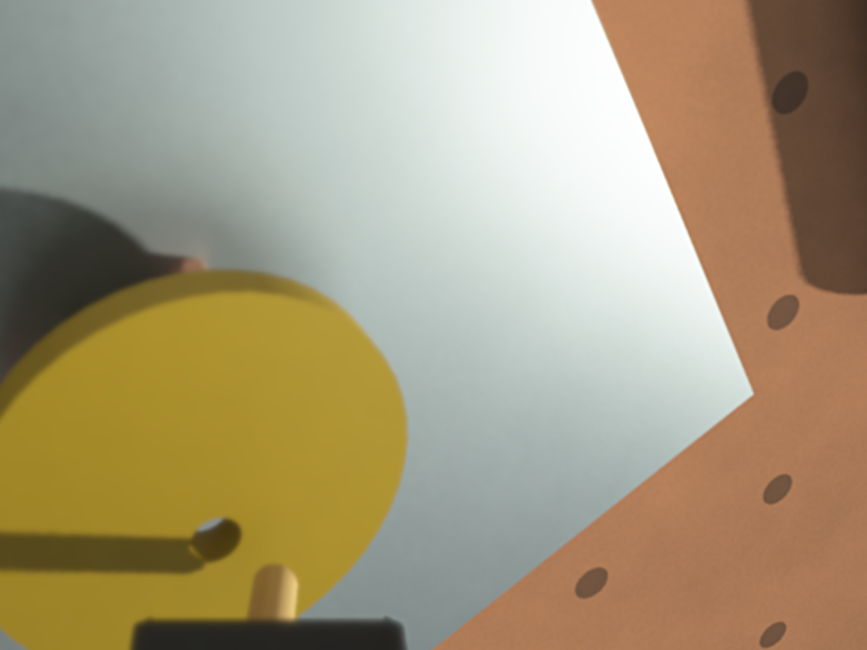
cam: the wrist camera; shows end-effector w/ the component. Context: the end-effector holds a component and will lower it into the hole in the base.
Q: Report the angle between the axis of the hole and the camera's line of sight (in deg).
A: 47°
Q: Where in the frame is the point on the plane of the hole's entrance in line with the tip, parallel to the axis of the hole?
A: (264, 555)
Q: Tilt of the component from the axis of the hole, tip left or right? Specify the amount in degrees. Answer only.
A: Right, 19°
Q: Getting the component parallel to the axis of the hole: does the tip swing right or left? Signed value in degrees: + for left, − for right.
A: 19
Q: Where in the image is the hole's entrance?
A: (215, 540)
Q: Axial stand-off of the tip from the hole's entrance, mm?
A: 3.8 mm
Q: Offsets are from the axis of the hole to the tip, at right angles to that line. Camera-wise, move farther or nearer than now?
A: Nearer
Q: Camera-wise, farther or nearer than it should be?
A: Farther
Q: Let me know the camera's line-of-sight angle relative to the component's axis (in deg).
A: 34°
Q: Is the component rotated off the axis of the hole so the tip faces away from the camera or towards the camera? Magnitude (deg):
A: Away, 21°
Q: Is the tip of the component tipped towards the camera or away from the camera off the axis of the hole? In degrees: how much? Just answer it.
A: Away, 21°
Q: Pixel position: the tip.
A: (275, 580)
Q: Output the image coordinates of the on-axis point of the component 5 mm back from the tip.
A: (271, 609)
